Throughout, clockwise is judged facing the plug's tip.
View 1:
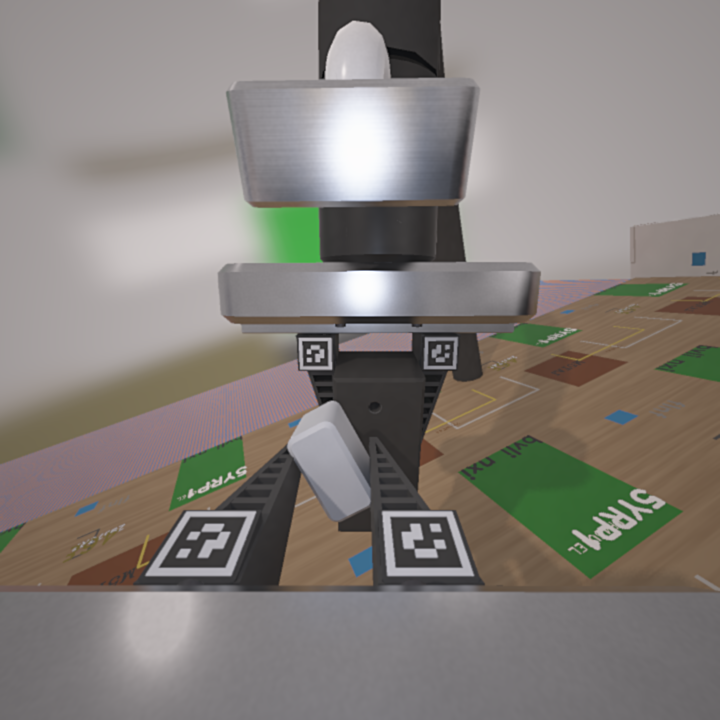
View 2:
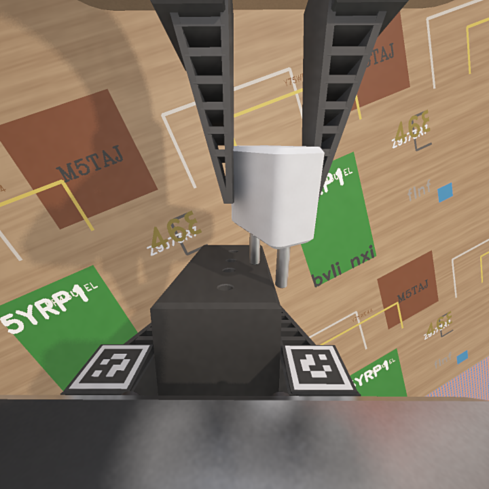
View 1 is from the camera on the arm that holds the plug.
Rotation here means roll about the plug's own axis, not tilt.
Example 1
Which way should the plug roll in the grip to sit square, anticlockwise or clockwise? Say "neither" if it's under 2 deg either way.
Anticlockwise
